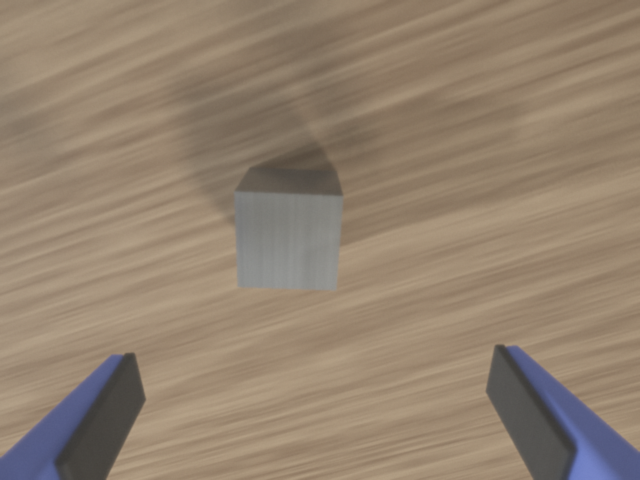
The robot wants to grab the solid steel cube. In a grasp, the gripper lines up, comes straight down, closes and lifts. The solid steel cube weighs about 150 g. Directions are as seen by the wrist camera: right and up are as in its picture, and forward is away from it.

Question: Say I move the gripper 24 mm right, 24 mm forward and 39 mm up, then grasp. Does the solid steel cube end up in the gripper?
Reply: No

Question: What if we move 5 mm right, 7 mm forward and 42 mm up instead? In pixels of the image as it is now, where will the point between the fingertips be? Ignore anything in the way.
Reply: [338, 196]
